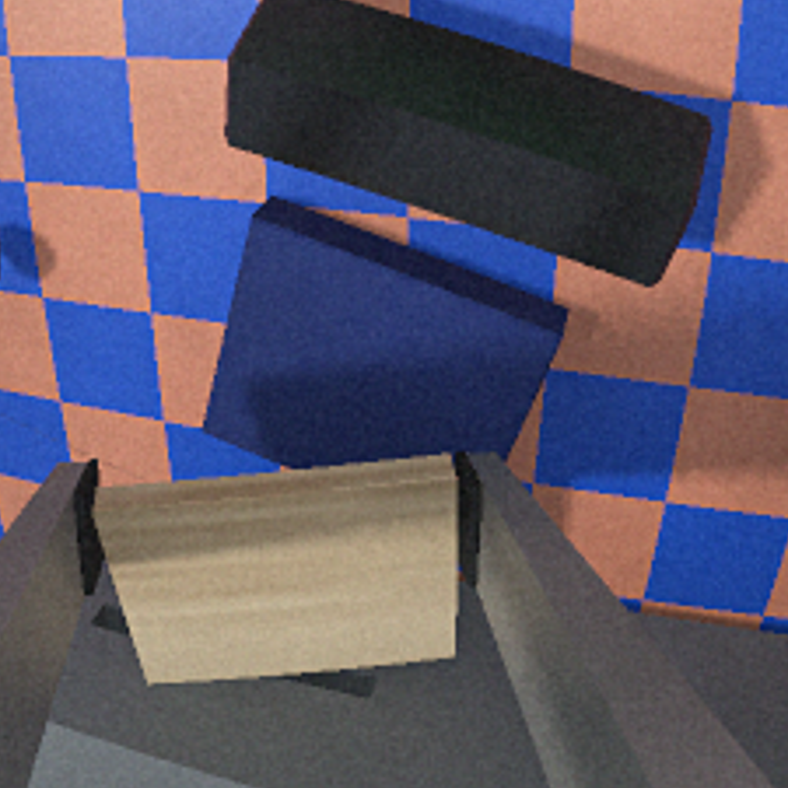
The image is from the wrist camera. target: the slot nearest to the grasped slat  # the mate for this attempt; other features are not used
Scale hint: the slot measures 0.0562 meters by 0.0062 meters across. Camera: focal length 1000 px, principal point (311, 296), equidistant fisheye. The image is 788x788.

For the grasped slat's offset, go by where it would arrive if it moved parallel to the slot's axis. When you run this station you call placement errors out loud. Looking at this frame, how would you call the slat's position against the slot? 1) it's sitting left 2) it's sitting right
2

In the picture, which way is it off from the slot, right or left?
right

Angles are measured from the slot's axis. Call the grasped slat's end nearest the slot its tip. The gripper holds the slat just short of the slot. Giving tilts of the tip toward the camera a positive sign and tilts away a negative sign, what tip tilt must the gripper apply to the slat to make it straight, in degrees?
+3°

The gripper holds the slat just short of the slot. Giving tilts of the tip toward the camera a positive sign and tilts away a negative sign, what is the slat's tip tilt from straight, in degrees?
-3°

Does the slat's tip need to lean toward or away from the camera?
It needs to lean toward the camera.

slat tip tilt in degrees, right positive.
5

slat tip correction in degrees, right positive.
-5

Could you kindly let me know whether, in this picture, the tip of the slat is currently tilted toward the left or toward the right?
The tip is tilted toward the right.

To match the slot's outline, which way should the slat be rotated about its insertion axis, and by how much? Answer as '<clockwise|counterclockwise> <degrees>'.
clockwise 21

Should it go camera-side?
No.

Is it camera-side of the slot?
Yes.
